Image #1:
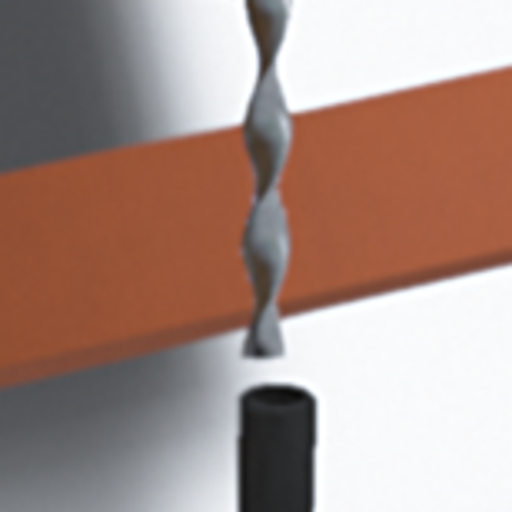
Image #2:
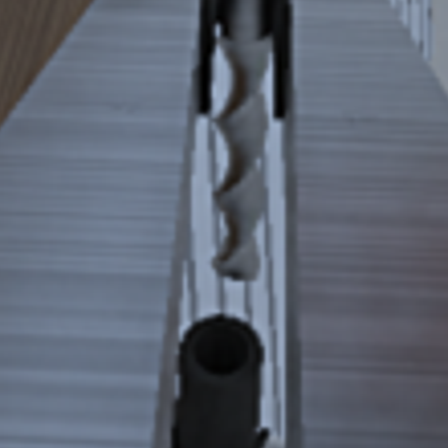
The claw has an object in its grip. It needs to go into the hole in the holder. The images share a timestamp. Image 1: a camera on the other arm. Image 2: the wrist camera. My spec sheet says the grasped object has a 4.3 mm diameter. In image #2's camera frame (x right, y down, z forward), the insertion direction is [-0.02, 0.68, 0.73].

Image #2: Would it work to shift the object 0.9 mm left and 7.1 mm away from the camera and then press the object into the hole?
No. That move goes the wrong way. Shift the object 0.9 mm left and 7.1 mm toward the camera. Then slide it straight in.
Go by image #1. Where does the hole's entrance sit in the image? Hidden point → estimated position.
[278, 395]
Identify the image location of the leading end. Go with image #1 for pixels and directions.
[263, 356]
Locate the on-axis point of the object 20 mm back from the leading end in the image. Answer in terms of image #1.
[266, 140]
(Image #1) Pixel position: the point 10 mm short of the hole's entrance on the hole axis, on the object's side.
[280, 287]
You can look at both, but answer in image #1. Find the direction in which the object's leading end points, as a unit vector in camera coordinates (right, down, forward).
[-0.01, 0.92, 0.40]
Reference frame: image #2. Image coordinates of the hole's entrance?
[221, 350]
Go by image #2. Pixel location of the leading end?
[234, 270]
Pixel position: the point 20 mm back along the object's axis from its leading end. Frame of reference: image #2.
[240, 138]
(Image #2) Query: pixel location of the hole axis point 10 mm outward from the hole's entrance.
[223, 288]
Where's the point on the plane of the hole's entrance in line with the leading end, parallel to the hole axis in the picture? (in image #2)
[234, 275]
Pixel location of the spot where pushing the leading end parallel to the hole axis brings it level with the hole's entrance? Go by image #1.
[263, 365]
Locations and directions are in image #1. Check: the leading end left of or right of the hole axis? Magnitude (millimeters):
1.4 mm left
